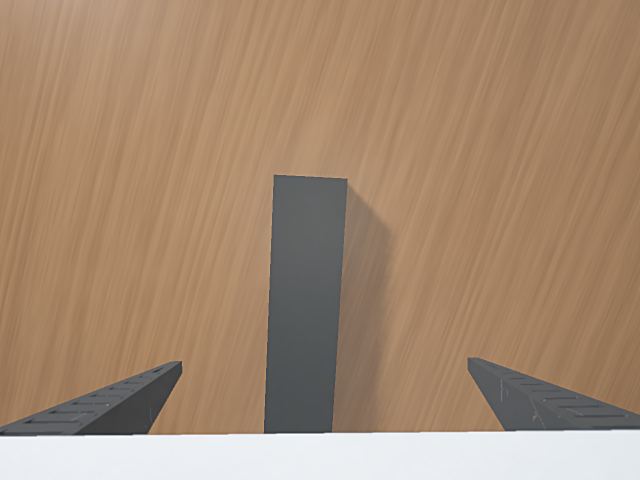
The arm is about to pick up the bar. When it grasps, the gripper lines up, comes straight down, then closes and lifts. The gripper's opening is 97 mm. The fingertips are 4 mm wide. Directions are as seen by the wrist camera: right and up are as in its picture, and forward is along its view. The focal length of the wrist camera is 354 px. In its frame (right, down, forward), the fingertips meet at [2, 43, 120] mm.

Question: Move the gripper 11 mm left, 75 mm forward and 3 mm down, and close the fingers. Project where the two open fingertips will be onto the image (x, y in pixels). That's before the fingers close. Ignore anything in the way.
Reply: [214, 322] and [390, 320]

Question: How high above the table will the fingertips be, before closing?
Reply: 22 mm

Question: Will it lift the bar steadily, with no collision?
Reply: No

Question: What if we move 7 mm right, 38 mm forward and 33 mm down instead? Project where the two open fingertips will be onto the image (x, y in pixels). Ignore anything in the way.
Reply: [230, 411] and [447, 408]

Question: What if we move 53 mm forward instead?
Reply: [224, 328] and [422, 325]

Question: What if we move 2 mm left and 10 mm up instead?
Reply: [175, 337] and [460, 334]

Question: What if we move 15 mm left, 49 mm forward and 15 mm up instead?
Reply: [189, 299] and [392, 296]

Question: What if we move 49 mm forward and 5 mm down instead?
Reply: [221, 340] and [424, 337]

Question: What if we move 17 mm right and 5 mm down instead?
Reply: [232, 381] and [518, 378]
